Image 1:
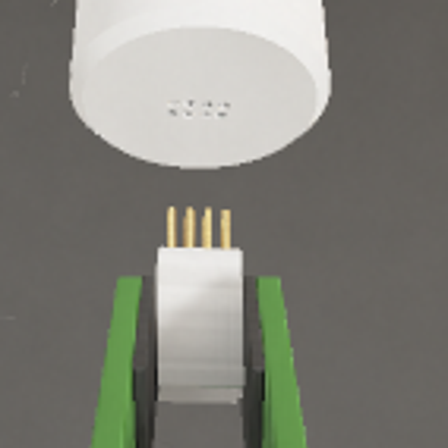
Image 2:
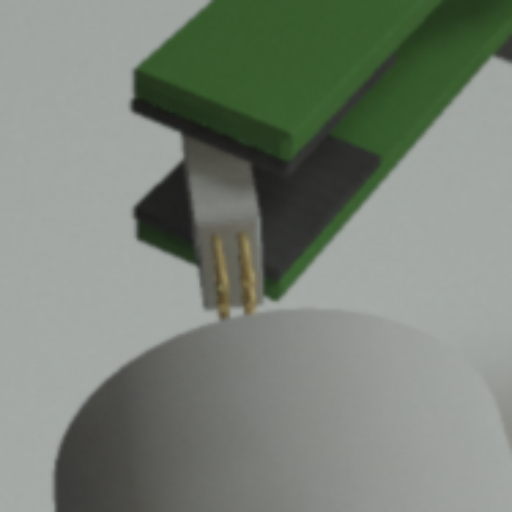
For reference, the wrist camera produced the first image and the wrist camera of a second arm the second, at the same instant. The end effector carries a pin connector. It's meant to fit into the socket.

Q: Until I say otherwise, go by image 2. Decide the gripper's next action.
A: It's lined up and straight, so slide it straight in.

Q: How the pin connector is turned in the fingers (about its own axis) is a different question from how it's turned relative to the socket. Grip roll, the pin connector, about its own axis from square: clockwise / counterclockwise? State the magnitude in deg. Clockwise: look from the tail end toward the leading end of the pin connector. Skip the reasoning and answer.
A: clockwise, 5.3°

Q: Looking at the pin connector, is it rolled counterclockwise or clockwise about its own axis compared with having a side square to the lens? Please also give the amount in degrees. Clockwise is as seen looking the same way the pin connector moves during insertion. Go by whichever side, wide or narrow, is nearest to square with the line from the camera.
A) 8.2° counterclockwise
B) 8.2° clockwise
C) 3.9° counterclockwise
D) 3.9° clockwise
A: C
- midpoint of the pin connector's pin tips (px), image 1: [198, 214]
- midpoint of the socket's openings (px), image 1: [197, 109]
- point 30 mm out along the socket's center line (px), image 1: [198, 285]
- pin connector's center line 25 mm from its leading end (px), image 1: [199, 379]
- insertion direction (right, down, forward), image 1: [0.00, -0.90, 0.43]
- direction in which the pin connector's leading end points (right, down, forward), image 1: [-0.01, -0.90, 0.43]
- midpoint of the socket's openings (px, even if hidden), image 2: [261, 464]
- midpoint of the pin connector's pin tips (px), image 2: [239, 316]
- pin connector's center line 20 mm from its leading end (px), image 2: [217, 181]
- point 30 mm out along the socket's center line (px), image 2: [225, 238]
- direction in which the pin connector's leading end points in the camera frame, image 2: [0.15, 0.82, -0.56]
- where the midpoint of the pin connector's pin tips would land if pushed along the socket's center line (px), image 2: [263, 464]
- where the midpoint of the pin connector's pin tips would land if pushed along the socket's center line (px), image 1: [197, 109]
